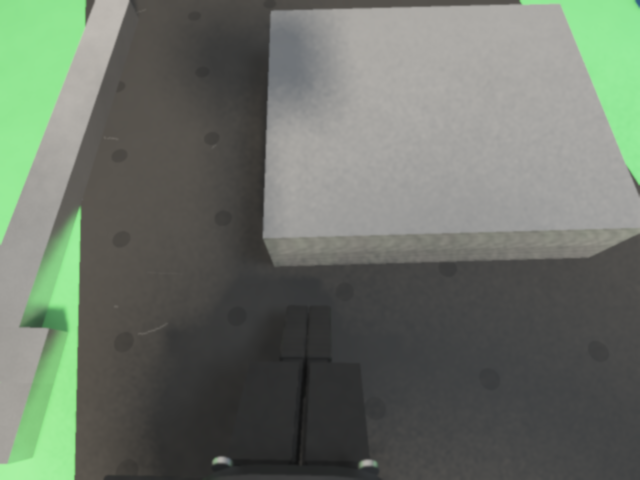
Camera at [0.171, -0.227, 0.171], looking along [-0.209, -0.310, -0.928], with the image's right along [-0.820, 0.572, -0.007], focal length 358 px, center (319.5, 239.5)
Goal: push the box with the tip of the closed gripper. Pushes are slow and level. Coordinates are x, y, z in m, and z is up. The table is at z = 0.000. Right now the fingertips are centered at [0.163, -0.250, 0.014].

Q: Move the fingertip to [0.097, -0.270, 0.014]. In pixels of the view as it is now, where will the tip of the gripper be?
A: [398, 212]

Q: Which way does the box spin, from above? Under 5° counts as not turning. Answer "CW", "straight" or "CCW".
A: straight

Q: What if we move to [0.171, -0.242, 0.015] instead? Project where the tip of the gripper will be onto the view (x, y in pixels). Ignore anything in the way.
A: [303, 352]

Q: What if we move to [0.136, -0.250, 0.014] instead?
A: [358, 290]

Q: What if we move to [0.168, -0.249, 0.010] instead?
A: [299, 335]

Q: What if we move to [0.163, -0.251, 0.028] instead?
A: [306, 317]

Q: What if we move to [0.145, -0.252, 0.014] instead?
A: [338, 298]
